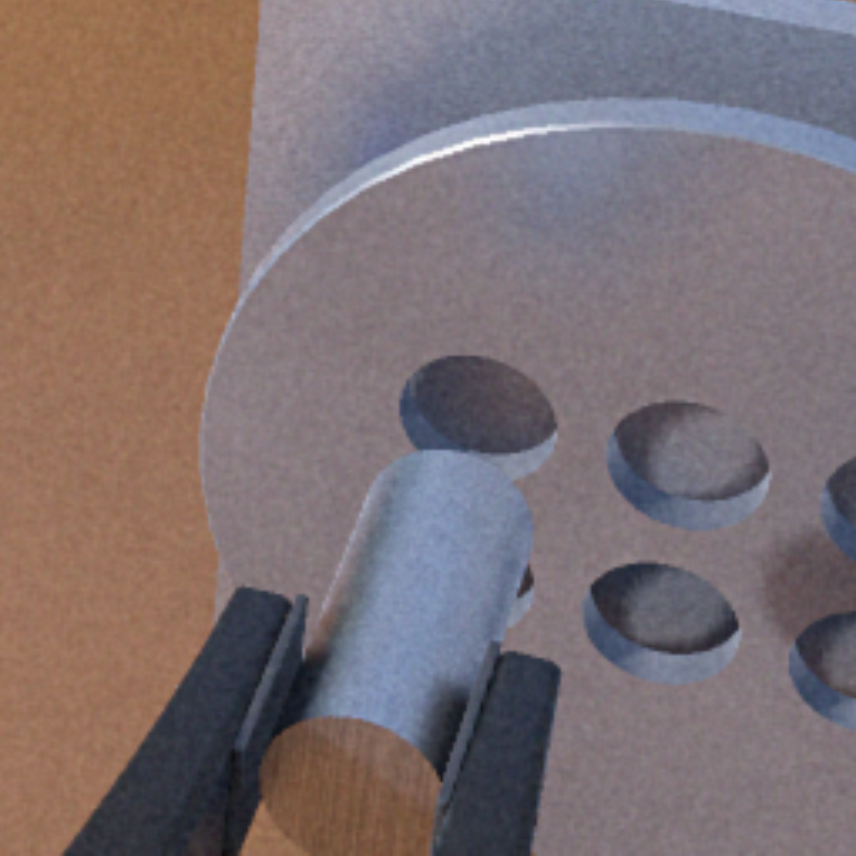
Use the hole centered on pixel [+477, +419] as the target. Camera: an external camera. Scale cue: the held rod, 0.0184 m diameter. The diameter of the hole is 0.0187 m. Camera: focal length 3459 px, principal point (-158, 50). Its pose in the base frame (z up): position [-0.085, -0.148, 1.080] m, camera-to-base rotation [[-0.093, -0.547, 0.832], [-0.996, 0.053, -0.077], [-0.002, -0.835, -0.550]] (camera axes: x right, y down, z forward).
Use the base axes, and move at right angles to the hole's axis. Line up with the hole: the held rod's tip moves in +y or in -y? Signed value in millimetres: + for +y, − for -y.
2.2

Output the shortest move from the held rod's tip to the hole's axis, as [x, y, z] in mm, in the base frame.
[1.1, 2.2, -10.9]

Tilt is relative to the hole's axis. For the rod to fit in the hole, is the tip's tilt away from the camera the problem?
Yes

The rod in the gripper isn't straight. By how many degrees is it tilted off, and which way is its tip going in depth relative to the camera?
6°, tip away from the camera

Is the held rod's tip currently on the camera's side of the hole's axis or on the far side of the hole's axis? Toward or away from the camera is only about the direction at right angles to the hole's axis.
Camera's side

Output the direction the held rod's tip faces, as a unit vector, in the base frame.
[0.90, -0.42, -0.11]

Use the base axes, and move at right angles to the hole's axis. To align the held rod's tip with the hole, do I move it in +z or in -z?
-z

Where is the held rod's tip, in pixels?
(449, 522)

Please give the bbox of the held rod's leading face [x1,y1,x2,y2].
[365, 450, 533, 593]

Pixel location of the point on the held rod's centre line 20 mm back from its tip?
(412, 625)

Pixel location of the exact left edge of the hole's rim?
(401, 392)

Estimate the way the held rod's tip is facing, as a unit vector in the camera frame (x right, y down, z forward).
[0.34, -0.42, 0.84]

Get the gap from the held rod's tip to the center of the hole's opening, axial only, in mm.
31.9

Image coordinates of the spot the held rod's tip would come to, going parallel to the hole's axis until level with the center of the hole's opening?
(507, 351)
